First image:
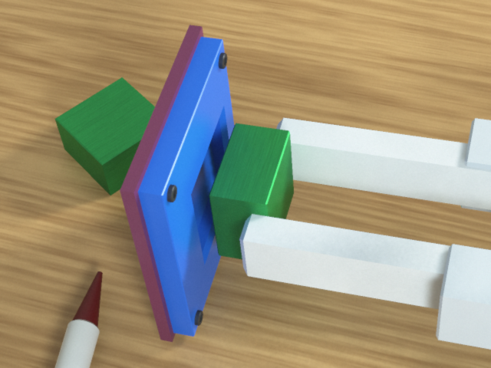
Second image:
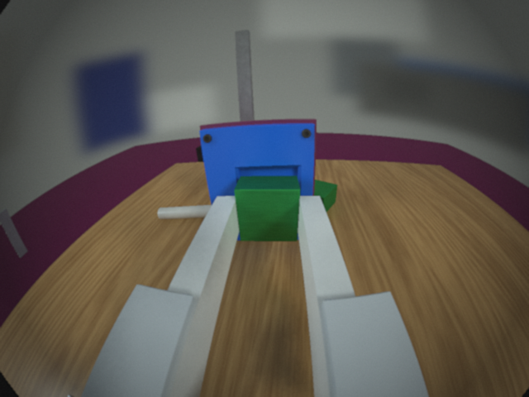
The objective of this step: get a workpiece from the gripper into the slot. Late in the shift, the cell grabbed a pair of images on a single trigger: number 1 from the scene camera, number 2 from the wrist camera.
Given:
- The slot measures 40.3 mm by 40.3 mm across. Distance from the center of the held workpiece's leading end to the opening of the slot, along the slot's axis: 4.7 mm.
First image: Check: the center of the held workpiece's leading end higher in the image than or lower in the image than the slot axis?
Lower
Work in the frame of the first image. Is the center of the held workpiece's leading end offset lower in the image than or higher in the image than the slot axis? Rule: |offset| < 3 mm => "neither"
neither
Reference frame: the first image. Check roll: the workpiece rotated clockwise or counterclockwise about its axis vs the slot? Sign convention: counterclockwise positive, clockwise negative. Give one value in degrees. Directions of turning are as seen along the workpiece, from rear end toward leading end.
-1
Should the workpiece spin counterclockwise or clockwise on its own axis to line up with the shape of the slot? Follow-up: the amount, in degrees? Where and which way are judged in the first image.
1 degree counterclockwise
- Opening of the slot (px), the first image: [214, 185]
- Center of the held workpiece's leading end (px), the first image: [226, 189]
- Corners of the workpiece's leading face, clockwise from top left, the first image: [234, 124], [241, 184], [218, 253], [208, 195]
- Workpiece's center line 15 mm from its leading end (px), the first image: [264, 195]
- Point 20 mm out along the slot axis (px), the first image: [264, 193]
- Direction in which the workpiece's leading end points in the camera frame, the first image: [-0.96, -0.15, 0.22]
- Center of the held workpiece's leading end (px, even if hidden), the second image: [269, 200]
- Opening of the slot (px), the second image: [269, 195]
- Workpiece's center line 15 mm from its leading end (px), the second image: [268, 212]
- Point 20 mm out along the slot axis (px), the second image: [268, 210]
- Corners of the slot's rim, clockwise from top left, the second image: [237, 169], [298, 167], [297, 219], [244, 220]
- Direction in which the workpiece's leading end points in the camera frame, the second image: [0.03, -0.44, 0.90]
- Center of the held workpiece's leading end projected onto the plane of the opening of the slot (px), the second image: [269, 197]
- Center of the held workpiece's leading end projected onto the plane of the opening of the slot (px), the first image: [214, 187]
